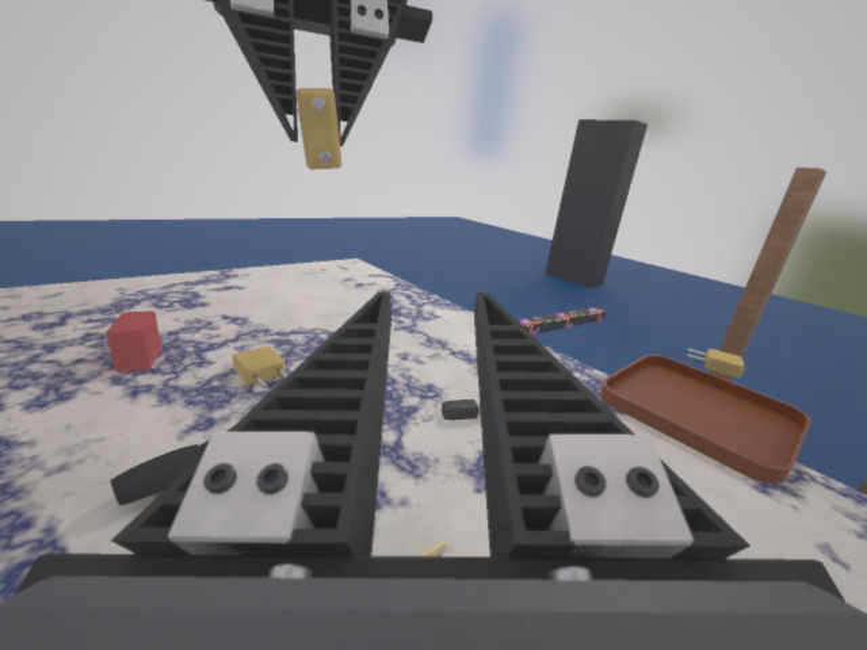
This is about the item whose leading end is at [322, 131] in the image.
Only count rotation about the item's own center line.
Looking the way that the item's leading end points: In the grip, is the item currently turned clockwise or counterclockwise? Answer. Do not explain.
Clockwise
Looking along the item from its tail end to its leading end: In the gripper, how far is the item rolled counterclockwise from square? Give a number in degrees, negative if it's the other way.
-7
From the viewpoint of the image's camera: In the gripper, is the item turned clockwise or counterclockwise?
Counterclockwise
